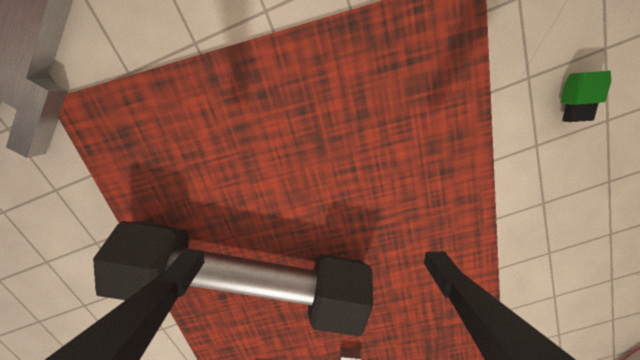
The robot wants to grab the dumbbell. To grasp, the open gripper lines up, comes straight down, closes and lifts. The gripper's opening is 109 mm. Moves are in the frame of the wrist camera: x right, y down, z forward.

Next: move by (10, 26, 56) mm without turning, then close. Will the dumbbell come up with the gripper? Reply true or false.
false

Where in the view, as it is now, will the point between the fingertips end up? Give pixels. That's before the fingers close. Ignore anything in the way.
(331, 271)
